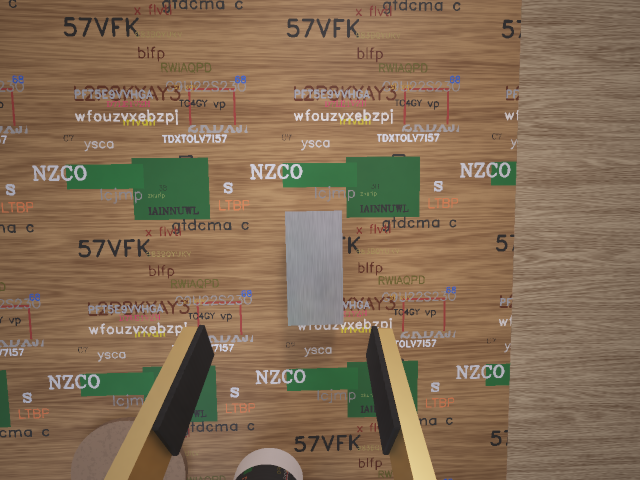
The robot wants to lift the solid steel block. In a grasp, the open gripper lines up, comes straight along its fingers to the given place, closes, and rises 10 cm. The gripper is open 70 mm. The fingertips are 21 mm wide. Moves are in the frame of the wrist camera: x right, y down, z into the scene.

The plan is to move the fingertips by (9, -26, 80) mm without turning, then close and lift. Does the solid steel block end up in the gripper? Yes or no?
Yes

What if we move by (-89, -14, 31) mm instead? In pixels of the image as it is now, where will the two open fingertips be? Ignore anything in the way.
(76, 293) and (202, 294)

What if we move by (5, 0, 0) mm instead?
(222, 339) and (380, 340)

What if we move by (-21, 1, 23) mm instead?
(188, 326) and (321, 326)

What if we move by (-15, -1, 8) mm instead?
(184, 331) and (333, 331)
